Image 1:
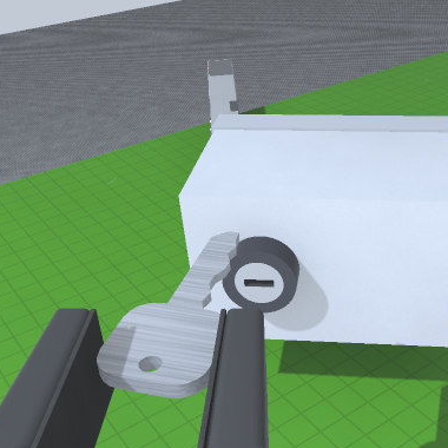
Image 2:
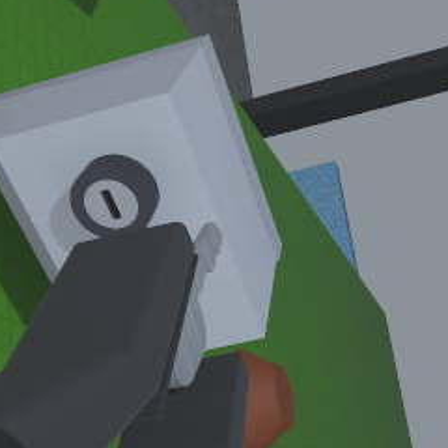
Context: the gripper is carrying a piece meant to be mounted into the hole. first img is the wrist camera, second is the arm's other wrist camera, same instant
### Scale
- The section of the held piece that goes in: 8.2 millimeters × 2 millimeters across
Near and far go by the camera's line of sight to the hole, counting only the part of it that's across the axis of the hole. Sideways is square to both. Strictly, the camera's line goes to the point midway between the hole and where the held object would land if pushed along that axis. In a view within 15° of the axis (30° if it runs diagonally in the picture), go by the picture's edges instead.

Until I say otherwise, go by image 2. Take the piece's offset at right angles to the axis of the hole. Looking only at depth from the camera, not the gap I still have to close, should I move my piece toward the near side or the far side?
Toward the far side.
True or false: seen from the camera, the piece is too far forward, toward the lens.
True
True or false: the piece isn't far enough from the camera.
True
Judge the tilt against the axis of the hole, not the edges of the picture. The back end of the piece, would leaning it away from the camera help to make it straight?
Yes
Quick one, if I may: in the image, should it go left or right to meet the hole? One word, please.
left
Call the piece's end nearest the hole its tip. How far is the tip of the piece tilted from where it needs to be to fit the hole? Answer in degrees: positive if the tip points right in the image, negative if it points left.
+5°
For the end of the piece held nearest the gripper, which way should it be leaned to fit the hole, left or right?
right
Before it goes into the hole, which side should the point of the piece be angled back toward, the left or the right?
It should be angled back toward the left.
